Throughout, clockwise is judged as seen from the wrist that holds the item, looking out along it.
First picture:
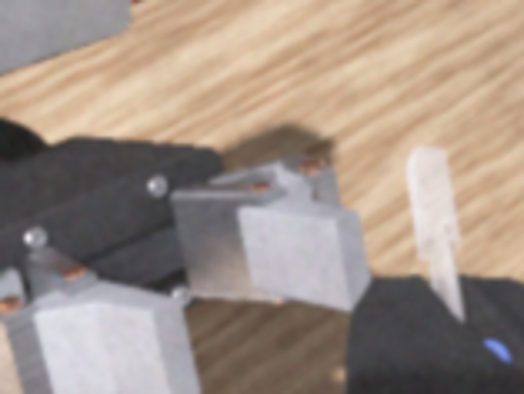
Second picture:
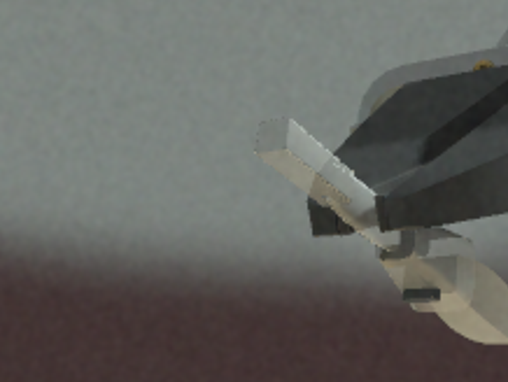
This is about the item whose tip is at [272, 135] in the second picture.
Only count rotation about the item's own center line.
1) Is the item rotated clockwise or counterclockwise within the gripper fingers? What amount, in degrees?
0 degrees
